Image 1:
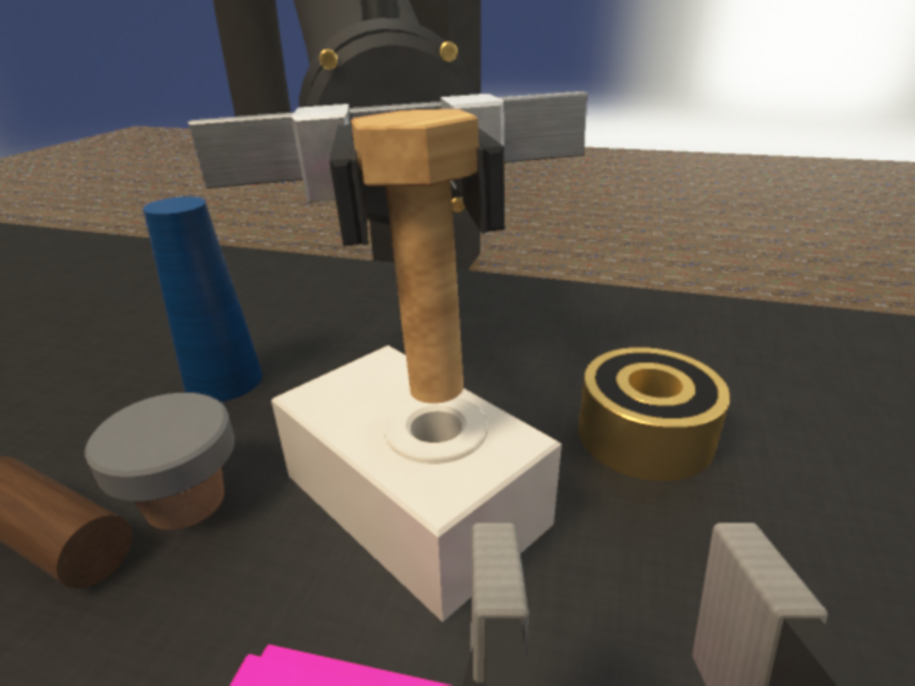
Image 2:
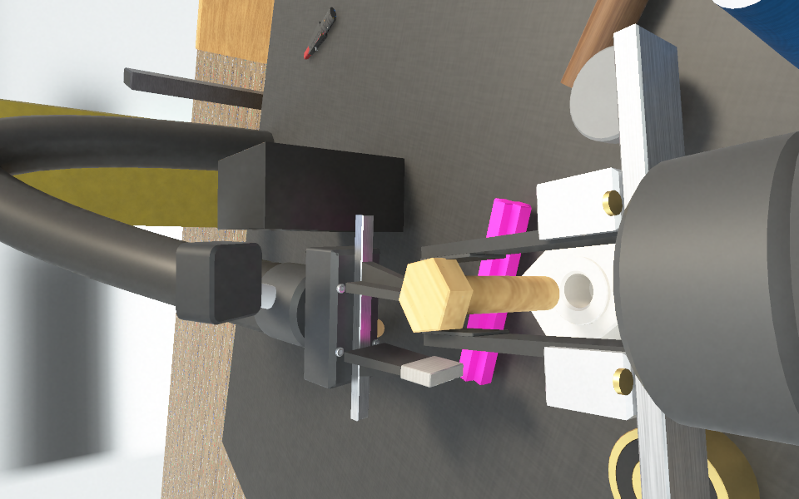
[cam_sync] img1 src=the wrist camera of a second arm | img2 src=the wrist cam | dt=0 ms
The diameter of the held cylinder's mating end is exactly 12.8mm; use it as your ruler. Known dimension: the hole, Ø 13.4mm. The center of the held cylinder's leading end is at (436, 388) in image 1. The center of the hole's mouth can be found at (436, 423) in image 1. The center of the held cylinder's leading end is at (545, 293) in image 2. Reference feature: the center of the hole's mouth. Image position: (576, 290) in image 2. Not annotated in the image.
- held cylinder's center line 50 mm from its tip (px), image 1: (417, 172)
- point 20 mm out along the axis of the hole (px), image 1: (432, 356)
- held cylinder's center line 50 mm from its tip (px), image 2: (446, 295)
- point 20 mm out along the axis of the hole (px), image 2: (541, 293)
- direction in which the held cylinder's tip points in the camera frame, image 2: [0.80, 0.04, 0.60]
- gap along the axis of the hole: 13.4 mm
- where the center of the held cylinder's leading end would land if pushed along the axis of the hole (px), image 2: (568, 291)
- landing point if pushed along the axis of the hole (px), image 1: (438, 432)
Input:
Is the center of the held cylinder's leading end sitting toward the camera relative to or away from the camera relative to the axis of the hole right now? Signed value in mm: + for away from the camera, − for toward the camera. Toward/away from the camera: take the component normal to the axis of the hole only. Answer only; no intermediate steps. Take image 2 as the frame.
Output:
3.9
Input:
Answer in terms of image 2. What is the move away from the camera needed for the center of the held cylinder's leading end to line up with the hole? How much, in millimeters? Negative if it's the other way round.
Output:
-3.9
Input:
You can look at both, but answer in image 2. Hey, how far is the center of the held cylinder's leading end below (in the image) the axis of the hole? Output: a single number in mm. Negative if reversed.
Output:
0.1
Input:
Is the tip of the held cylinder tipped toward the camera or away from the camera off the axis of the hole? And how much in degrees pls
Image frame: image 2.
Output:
away, 2.6 degrees
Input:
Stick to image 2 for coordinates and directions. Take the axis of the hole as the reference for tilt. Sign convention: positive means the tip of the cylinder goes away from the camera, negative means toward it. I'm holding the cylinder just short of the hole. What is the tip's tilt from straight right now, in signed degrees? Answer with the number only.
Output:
2.6
